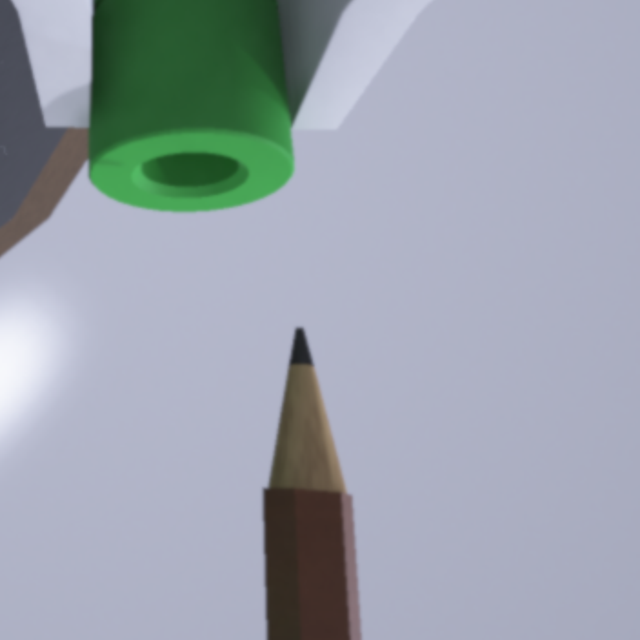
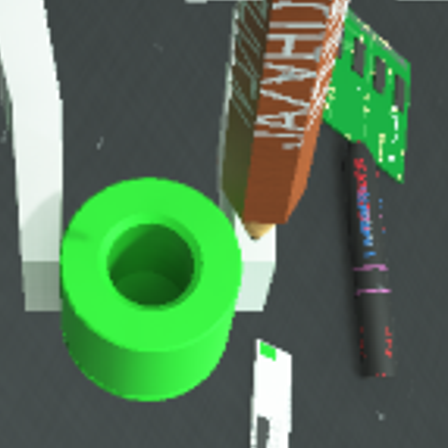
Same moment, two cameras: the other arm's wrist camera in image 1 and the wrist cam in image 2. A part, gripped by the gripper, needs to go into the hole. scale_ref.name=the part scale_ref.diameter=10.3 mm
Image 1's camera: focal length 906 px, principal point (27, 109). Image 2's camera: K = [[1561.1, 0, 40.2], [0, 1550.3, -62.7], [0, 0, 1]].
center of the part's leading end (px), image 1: (299, 328)
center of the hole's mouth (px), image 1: (189, 176)
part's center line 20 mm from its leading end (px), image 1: (307, 504)
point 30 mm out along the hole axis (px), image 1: (201, 416)
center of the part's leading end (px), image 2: (254, 237)
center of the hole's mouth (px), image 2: (150, 261)
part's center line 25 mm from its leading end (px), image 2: (265, 170)
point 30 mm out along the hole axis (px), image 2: (159, 178)
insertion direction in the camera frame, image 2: [0.02, 0.53, 0.84]
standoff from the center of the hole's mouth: 18.6 mm
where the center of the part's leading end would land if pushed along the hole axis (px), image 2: (242, 285)
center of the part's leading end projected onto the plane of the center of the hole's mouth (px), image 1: (285, 188)

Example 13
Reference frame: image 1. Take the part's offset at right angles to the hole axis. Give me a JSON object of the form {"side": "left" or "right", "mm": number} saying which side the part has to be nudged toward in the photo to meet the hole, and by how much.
{"side": "left", "mm": 12.2}

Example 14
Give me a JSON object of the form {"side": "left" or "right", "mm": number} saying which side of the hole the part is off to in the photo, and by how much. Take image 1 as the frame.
{"side": "right", "mm": 12.2}

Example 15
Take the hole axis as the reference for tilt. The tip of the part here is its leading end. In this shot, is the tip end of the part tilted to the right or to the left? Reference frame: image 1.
It's tilted to the right.

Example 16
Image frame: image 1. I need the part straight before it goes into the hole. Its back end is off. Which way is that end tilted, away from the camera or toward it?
Away from the camera.

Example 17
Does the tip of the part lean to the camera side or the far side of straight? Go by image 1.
It leans to the camera side, by 2°.

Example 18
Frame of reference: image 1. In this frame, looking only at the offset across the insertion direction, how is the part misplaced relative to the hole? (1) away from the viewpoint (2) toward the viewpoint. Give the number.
1

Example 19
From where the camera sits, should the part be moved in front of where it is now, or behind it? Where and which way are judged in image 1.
in front

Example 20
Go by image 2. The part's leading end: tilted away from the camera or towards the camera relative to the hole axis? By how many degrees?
3° away

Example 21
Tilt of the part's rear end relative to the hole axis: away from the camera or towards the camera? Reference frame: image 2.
towards

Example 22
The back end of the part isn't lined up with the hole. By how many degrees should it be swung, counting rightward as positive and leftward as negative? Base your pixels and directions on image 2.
+2°

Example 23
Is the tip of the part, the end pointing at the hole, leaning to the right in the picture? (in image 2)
Yes
